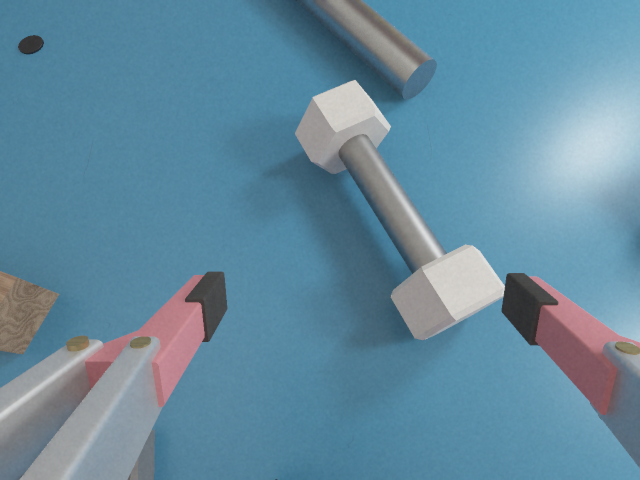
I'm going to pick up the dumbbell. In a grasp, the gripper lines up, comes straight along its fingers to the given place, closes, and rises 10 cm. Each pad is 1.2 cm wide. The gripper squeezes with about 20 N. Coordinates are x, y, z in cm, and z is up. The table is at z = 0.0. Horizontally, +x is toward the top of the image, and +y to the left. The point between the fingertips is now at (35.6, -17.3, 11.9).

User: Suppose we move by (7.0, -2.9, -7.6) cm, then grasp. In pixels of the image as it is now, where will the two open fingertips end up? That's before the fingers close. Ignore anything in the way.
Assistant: (317, 210) and (480, 210)

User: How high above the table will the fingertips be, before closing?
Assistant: 4.3 cm

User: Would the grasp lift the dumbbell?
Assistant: No
